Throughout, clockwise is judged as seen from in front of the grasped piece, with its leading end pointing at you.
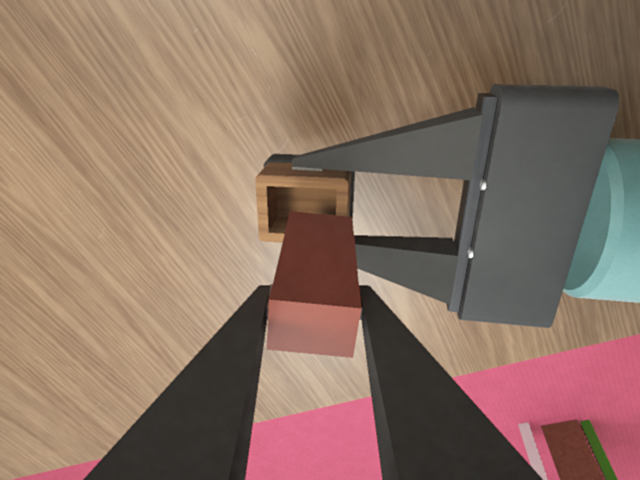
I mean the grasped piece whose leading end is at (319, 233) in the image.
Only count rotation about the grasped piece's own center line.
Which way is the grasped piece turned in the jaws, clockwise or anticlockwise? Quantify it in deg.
5° anticlockwise

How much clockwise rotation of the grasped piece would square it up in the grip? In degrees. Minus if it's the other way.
5
